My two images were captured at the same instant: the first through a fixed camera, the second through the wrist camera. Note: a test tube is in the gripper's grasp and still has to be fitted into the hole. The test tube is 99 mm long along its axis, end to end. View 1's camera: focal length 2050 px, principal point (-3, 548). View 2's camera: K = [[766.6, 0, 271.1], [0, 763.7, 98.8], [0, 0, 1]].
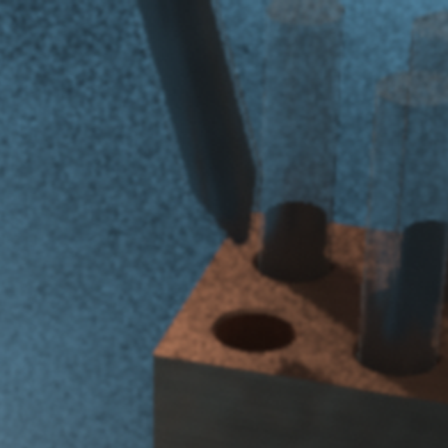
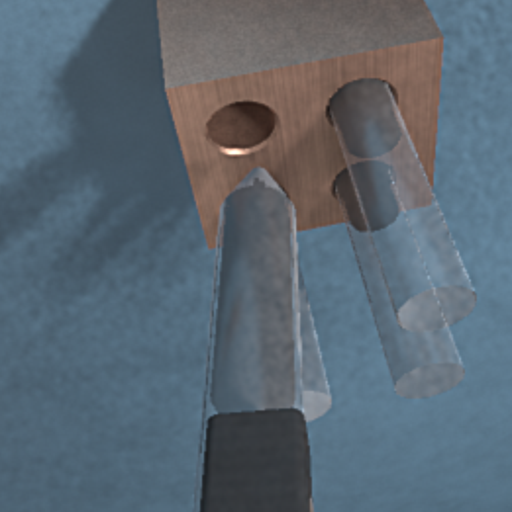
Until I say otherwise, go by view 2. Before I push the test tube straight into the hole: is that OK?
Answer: Not yet. Tilt the test tube's rear end 8 degrees right and 13 degrees away from the camera, pivoting on its tip. Shift the test tube 1.5 mm left and 3.7 mm away from the camera. Then slide it straight in.
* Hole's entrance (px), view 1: (255, 329)
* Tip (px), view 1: (241, 243)
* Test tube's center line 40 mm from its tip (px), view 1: (190, 60)
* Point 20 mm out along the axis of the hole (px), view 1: (258, 239)
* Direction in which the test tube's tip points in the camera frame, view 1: [0.30, 0.73, 0.61]
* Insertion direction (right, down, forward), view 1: [0.05, 0.80, 0.60]
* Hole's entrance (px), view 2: (242, 128)
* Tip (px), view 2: (258, 174)
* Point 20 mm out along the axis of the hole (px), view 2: (255, 194)
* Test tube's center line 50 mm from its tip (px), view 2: (253, 368)
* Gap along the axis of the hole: 17.9 mm
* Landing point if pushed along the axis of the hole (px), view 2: (246, 116)
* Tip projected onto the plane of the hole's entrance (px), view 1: (239, 323)
